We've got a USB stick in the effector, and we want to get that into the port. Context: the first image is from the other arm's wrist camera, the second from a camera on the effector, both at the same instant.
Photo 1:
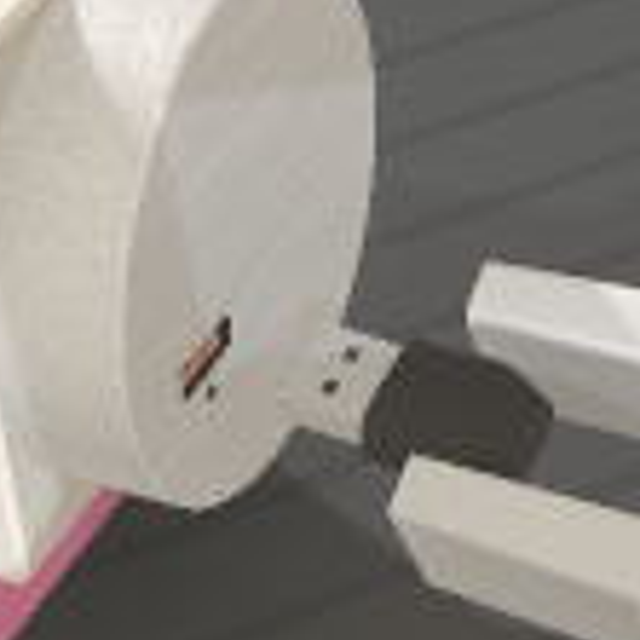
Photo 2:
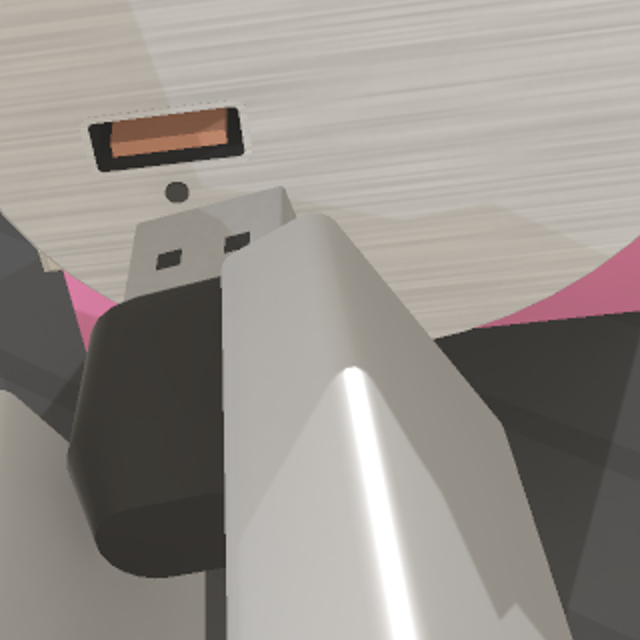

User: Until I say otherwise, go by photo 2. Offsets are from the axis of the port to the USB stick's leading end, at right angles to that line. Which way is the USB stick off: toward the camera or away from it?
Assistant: Away from the camera, 1 mm.

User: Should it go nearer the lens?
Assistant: Yes

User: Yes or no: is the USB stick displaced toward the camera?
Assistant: No

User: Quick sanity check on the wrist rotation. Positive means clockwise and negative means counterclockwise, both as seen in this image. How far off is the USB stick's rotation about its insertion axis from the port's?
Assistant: -12°

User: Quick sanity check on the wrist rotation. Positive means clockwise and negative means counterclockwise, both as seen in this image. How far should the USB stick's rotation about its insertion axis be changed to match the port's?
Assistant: 12°

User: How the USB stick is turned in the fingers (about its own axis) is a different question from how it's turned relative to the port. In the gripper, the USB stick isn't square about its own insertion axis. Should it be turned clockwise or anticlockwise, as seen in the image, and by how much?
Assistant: anticlockwise, 15°

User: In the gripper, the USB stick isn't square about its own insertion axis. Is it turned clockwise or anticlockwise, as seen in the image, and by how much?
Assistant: clockwise, 15°

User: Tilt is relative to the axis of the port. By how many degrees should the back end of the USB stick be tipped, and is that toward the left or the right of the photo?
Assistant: 4°, toward the right.

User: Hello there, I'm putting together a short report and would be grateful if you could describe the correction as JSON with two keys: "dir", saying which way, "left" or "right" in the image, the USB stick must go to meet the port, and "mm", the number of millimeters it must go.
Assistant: {"dir": "left", "mm": 4}

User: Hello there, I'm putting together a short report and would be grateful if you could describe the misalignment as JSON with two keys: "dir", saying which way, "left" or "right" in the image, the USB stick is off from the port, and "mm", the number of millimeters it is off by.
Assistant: {"dir": "right", "mm": 4}

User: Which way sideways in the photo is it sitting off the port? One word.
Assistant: right
